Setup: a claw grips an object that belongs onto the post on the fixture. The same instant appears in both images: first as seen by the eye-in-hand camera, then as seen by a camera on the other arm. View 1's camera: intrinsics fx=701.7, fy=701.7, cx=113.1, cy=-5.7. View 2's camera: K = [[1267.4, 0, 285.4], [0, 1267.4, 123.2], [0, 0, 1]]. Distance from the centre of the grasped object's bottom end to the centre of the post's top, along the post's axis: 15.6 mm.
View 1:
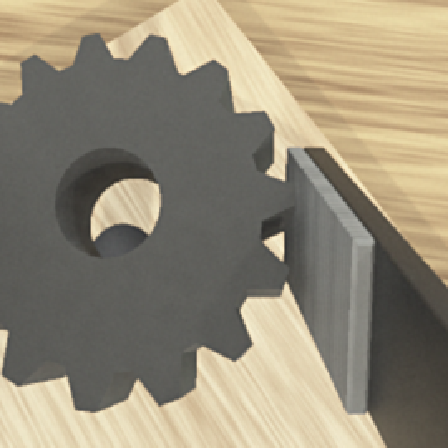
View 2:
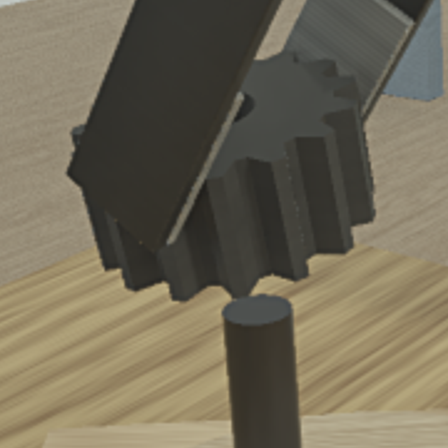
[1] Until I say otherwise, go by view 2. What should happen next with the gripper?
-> Swing the object's top 6.9° to the right and 8.6° further from the camera, pivoting on its bottom. Move the object 2.3 mm to the right and 3.9 mm nearer to the camera. Then push it straight on.
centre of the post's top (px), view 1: (123, 259)
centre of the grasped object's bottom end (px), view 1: (134, 224)
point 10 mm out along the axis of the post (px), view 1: (123, 254)
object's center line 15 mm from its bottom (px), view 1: (116, 209)
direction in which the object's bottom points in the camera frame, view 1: [0.20, 0.43, 0.88]
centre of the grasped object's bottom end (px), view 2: (237, 220)
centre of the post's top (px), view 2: (257, 309)
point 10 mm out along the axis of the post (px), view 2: (253, 257)
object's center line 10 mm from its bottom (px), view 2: (226, 172)
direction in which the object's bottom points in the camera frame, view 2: [0.17, 0.89, 0.43]
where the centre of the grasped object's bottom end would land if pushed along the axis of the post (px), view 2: (244, 301)
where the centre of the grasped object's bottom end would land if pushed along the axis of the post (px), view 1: (132, 235)
